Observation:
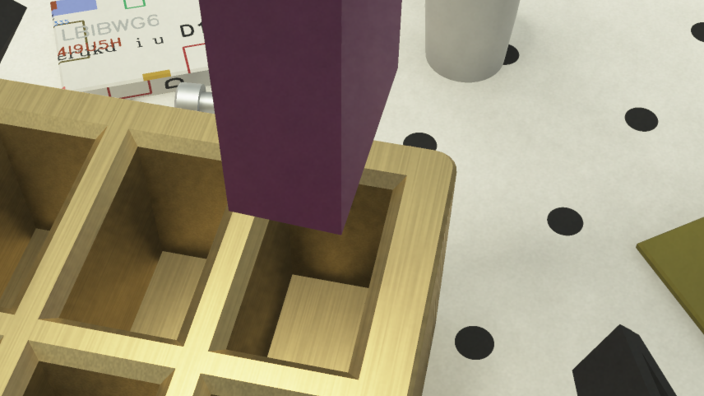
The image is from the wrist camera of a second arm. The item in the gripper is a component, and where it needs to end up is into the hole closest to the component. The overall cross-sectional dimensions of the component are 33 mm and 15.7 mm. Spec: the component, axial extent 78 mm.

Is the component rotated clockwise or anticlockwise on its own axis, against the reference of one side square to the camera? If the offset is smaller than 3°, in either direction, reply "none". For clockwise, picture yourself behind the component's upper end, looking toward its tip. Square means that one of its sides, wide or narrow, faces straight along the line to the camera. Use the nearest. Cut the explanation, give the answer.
clockwise

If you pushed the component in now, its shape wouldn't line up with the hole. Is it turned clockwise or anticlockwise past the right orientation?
It's turned clockwise past it.

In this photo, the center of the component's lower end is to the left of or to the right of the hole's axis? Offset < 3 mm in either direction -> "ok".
ok

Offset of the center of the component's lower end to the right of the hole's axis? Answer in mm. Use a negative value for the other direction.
+1

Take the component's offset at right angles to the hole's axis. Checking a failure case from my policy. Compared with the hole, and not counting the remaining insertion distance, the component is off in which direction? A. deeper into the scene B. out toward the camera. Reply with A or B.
A

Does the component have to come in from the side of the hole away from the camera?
Yes

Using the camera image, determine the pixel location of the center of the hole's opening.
(314, 257)

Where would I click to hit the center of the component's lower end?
(318, 135)

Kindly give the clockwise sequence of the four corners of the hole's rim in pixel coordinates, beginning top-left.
(284, 163), (393, 182), (348, 365), (224, 342)

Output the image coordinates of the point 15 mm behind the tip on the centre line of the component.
(316, 57)

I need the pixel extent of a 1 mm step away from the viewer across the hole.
5.1

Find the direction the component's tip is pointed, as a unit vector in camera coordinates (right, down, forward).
[-0.02, 0.60, 0.80]

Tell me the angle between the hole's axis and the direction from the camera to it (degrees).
36

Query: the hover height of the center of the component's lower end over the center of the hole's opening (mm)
23

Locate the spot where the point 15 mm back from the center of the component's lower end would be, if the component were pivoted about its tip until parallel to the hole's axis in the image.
(316, 57)

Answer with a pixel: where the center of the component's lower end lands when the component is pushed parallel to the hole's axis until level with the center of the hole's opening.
(320, 232)
